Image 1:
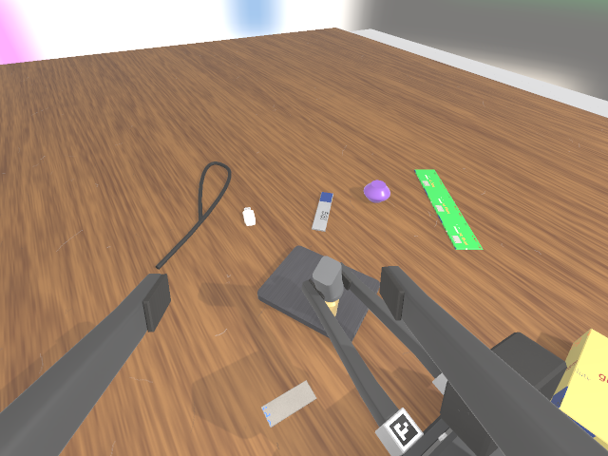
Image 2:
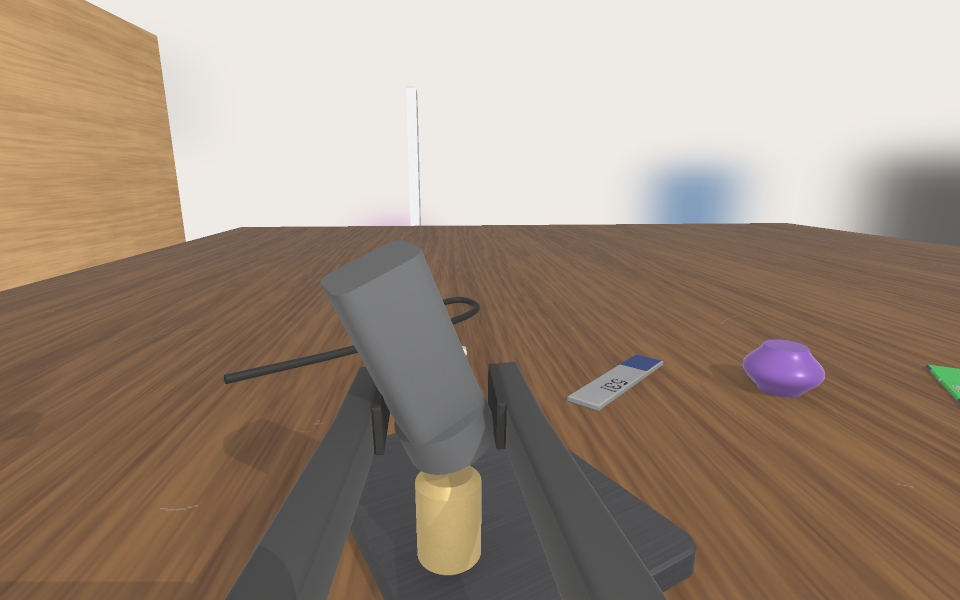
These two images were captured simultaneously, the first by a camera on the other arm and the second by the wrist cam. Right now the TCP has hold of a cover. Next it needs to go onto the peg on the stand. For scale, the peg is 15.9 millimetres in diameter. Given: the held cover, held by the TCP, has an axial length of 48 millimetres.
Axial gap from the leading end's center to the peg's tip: 8 mm
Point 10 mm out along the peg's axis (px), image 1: (330, 289)
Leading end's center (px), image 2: (452, 438)
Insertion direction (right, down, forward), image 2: [0.00, 0.97, 0.24]
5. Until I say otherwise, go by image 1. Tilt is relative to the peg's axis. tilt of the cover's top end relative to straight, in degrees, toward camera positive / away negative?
+23°
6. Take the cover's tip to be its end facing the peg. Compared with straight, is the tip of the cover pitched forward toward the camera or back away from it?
The tip is pitched back away from the camera.
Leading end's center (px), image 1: (330, 289)
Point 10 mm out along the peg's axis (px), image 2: (447, 434)
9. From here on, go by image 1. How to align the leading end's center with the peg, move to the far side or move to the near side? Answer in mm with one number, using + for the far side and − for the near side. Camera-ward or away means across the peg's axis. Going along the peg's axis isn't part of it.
-3
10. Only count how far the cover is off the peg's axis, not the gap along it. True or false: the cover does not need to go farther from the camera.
True
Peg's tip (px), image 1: (329, 297)
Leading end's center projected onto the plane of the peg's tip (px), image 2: (453, 466)
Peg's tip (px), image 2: (448, 472)
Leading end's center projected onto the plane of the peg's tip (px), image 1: (329, 294)
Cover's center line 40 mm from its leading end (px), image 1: (327, 274)
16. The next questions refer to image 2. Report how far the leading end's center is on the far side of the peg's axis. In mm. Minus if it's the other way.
+2
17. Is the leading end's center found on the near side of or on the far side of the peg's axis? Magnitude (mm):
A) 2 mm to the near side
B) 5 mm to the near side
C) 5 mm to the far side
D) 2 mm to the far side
D
